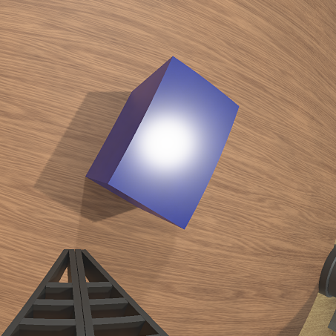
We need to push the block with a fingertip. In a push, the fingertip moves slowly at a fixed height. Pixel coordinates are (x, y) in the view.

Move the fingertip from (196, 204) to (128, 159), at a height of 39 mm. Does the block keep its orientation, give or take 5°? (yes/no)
no
